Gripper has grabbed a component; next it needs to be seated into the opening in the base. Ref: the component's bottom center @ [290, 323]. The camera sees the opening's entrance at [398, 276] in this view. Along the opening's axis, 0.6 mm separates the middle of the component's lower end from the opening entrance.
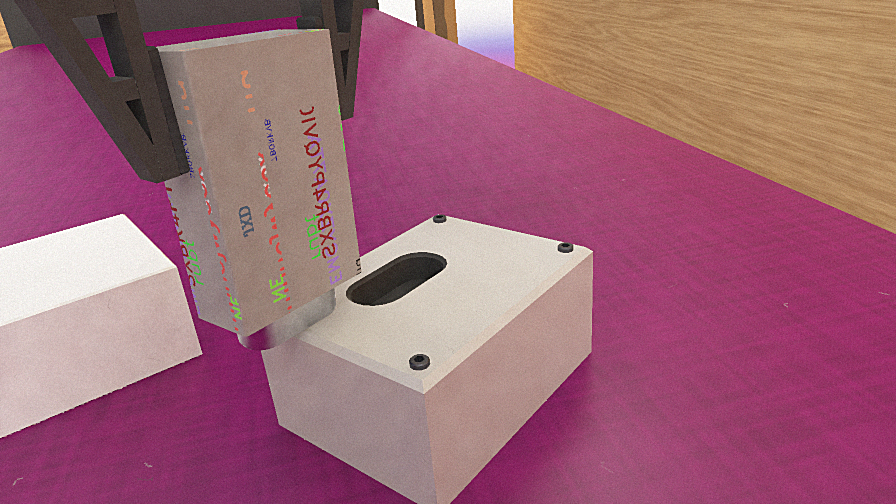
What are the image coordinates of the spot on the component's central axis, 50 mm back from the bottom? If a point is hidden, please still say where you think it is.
[249, 109]
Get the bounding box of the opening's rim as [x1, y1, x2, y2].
[350, 253, 443, 303]
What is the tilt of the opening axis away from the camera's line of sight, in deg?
63 degrees
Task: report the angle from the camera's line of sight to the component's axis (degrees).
62 degrees
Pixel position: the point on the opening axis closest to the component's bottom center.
[397, 274]
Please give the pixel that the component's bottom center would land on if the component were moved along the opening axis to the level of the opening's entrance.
[290, 326]
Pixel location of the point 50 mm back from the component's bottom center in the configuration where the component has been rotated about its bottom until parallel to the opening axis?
[244, 111]
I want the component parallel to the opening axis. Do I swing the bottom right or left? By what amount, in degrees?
right, 1 degree
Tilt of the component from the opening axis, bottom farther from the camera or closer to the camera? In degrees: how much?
closer, 2 degrees
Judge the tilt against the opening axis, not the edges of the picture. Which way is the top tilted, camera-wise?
Away from the camera.
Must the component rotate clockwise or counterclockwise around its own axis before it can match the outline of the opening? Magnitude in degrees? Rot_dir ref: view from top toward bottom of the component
clockwise, 2 degrees
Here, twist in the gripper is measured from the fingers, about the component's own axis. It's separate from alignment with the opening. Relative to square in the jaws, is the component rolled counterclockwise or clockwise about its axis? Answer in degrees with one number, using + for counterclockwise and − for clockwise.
2
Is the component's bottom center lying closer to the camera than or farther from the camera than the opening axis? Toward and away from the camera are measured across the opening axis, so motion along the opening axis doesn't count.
closer
